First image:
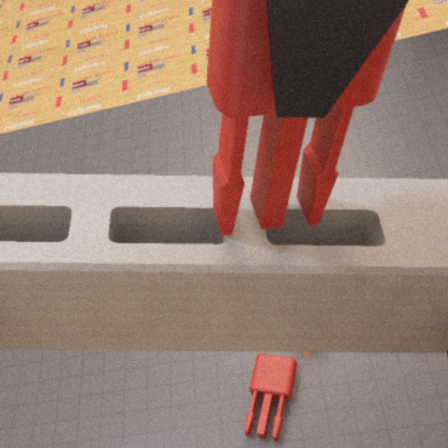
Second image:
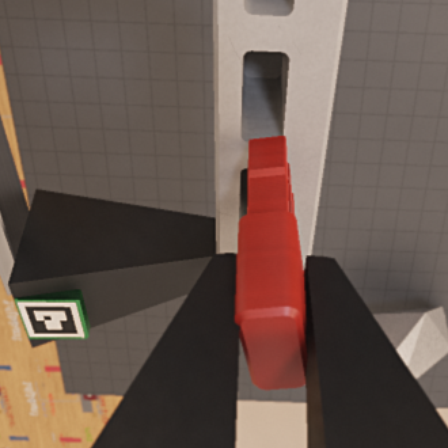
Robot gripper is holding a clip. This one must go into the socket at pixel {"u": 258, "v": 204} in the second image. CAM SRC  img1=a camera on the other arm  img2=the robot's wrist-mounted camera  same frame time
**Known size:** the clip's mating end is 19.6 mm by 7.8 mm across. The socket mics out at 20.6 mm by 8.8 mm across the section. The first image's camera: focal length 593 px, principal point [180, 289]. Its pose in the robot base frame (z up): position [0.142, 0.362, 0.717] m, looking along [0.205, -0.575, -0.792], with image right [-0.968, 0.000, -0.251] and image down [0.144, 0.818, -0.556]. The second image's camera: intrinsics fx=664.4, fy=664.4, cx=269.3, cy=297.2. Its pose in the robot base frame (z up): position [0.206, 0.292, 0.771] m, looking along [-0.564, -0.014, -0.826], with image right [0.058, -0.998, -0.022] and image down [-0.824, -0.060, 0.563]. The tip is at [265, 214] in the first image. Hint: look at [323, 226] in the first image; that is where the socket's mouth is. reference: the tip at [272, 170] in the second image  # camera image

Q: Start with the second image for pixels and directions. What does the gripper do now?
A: Roll the clip 10° clockwise, as seen from its tail end. Move the clip 3 mm left and 10 mm away from the camera. Then slide it straight in.
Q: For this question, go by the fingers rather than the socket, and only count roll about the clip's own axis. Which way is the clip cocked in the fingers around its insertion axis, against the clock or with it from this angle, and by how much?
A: Against the clock, 10°
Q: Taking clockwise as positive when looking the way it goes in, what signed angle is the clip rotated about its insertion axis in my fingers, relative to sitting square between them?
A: -10°
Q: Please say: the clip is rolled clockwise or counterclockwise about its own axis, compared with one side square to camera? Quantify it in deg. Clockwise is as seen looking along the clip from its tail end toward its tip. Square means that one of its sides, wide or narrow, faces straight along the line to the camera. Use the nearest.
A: counterclockwise, 7°
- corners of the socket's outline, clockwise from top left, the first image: [263, 208], [377, 209], [387, 246], [267, 244]
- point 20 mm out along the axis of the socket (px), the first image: [351, 134]
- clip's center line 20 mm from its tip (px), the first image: [284, 120]
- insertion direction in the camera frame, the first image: [-0.02, 0.61, 0.79]
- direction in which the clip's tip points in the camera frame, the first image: [-0.03, 0.61, 0.79]
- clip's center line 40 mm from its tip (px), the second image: [274, 316]
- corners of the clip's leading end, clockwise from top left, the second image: [248, 139], [285, 135], [294, 198], [260, 202]
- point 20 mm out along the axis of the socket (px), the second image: [257, 268]
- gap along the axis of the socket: 0 mm
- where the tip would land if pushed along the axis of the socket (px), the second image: [272, 169]
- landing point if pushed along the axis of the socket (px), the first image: [265, 215]
